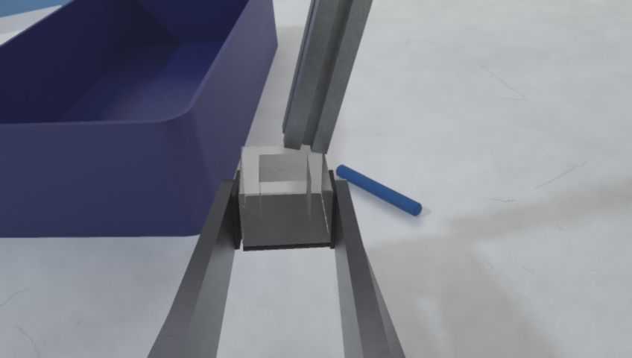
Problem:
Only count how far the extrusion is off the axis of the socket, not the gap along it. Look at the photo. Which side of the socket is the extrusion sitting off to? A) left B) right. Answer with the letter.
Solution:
B
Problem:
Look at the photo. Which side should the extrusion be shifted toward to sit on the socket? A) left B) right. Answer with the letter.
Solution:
A
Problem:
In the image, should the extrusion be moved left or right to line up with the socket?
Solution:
Left
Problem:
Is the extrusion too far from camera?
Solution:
Yes
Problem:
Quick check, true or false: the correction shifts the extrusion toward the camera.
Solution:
True
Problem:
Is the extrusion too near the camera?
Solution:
No
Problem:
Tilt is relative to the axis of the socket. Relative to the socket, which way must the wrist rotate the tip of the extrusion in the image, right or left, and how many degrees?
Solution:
Right, 12 degrees
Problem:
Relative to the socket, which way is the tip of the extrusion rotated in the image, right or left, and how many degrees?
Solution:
Left, 12 degrees
